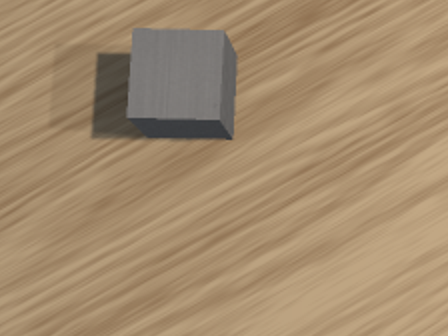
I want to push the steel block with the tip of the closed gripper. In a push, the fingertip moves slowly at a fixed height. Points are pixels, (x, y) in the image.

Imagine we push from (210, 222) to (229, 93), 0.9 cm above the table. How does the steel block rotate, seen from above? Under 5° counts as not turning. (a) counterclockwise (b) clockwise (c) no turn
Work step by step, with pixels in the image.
In the image, it goes mostly up.
The center of mass is at (184, 85).
The push's line passes right of the center of mass.
Pushing up, right of the center of mass, turns it counterclockwise.
Answer: a
